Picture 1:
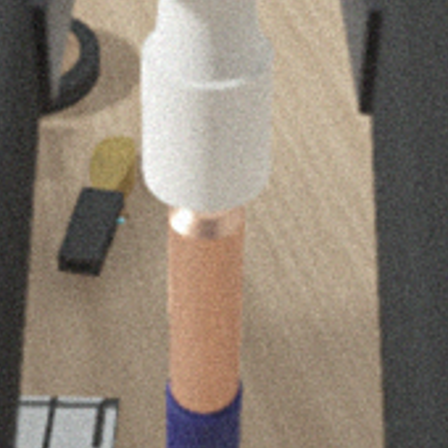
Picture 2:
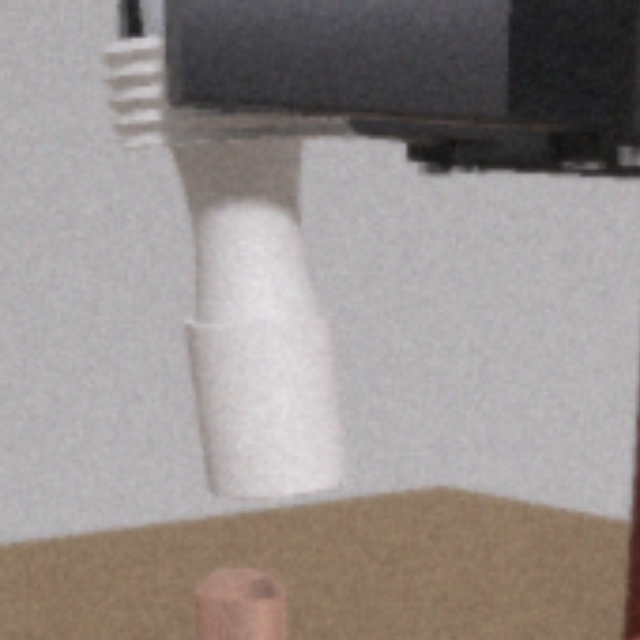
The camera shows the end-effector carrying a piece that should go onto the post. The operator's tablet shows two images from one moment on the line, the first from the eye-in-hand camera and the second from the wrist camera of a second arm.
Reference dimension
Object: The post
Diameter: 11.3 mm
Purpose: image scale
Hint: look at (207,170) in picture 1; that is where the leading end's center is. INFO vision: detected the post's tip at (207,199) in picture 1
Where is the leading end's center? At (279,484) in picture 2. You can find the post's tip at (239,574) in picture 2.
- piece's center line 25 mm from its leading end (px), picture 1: (208,12)
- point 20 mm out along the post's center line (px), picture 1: (209,93)
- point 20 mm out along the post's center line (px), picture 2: (232,407)
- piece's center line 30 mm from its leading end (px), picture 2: (246,216)
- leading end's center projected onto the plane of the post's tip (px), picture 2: (282,573)
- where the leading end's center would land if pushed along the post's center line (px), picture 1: (206,228)

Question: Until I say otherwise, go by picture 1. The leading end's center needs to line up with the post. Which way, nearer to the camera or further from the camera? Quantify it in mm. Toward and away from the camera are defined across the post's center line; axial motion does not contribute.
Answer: further, 5.4 mm

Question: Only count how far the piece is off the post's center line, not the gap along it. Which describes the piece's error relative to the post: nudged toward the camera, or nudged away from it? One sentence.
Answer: It's nudged toward the camera.

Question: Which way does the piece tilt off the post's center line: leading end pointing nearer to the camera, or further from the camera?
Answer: nearer

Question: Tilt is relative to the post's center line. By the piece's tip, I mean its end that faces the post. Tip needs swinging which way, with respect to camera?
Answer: Away from the camera.

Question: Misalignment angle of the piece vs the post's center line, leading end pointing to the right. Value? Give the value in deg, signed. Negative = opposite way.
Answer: 0
